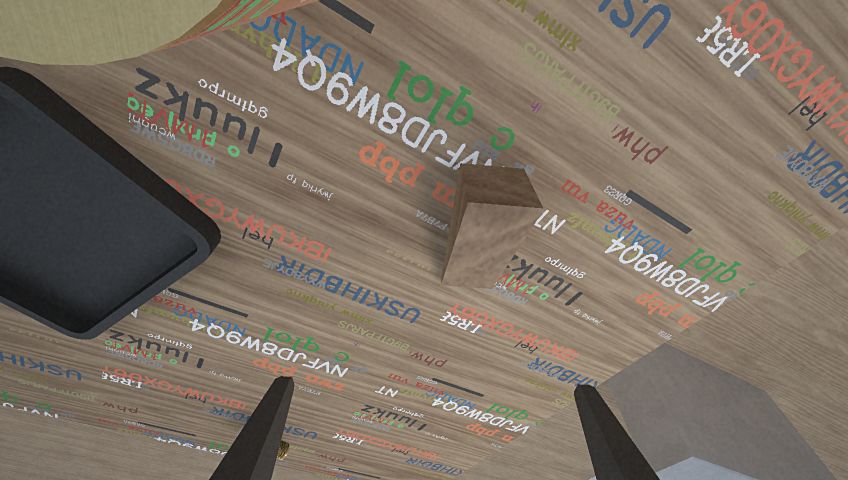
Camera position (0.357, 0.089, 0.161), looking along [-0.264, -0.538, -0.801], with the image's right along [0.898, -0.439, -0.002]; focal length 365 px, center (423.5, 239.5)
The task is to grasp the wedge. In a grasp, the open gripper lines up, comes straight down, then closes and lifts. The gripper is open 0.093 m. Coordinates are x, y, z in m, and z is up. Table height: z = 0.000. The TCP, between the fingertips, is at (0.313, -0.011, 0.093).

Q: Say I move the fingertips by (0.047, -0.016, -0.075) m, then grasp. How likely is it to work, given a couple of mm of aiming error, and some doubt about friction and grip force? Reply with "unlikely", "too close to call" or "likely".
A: likely

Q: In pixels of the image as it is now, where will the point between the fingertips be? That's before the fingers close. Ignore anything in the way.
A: (534, 235)

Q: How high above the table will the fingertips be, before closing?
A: 0.018 m

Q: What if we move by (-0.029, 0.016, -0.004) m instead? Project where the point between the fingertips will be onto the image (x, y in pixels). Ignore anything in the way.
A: (336, 370)

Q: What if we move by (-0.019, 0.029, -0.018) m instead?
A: (347, 306)

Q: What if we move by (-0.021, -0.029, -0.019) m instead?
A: (419, 389)

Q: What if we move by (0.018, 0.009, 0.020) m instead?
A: (484, 419)

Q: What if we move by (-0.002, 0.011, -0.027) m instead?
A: (417, 304)

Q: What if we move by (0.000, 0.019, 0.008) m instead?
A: (408, 377)

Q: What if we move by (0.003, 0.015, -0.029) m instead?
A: (425, 290)

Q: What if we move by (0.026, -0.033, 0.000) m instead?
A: (540, 413)
